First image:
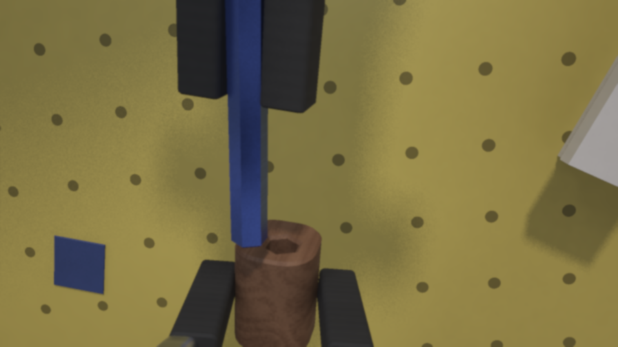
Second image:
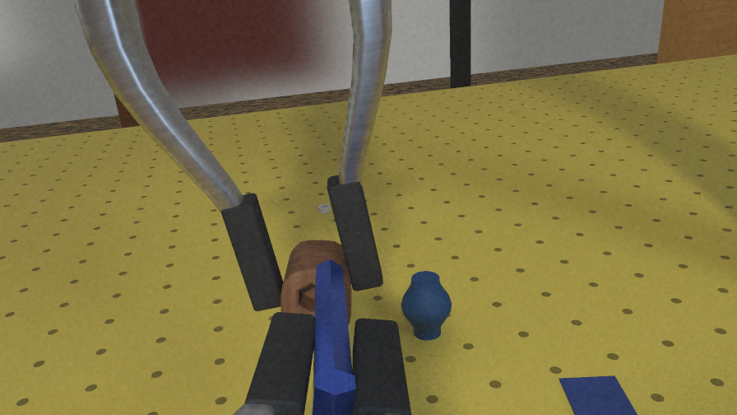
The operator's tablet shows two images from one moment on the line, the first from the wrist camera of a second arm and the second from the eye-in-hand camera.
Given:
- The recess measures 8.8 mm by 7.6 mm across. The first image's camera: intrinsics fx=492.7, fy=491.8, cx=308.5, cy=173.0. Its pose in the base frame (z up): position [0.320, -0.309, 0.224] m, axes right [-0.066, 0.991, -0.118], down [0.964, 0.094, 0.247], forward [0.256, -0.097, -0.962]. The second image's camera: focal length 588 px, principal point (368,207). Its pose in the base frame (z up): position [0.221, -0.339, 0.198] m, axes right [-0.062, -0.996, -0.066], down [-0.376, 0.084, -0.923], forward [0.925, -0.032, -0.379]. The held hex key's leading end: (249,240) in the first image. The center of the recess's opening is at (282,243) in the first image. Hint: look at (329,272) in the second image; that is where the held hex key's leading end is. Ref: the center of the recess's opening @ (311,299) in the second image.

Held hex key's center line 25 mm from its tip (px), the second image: (330,314)
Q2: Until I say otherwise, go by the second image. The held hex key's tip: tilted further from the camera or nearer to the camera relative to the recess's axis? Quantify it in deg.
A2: Nearer, 1 degree
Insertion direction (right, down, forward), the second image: [-0.05, -0.26, 0.96]
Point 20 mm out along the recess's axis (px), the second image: (308,332)
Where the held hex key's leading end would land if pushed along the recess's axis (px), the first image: (249,262)
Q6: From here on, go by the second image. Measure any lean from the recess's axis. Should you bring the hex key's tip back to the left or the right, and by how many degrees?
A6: The right, 2°
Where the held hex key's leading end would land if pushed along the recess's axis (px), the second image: (329,264)
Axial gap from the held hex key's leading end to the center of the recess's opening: 5.6 mm
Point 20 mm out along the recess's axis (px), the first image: (285,169)
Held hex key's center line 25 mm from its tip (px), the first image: (248,134)
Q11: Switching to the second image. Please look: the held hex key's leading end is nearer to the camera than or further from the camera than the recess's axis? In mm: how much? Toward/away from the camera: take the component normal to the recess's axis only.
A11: Nearer, 11.0 mm
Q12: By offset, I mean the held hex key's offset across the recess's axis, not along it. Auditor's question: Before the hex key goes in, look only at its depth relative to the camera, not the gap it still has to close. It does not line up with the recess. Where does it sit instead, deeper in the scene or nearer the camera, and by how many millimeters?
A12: Nearer the camera, 11.0 mm
